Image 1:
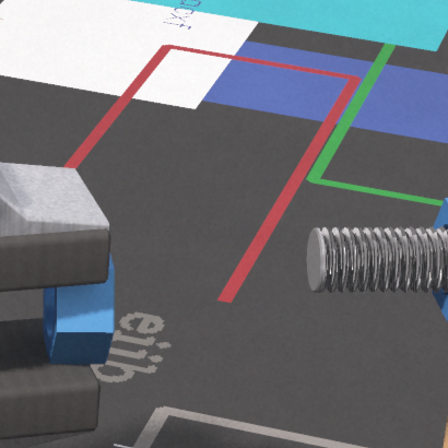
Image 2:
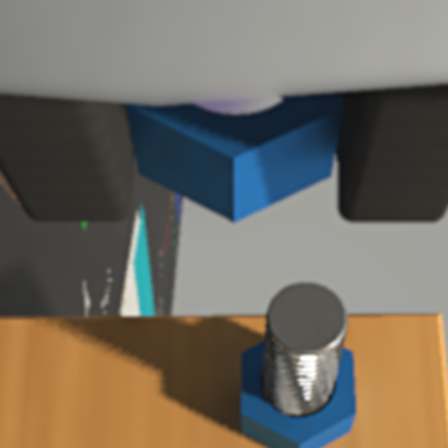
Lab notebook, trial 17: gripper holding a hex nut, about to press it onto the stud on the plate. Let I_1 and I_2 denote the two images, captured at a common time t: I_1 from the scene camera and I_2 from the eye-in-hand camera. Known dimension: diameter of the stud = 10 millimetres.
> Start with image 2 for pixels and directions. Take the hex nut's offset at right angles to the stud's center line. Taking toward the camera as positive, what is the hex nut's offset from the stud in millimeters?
-1.7 mm
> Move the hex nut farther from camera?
No
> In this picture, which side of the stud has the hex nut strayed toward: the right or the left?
It has strayed toward the left.
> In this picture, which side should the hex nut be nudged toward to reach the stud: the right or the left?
It should be nudged toward the right.
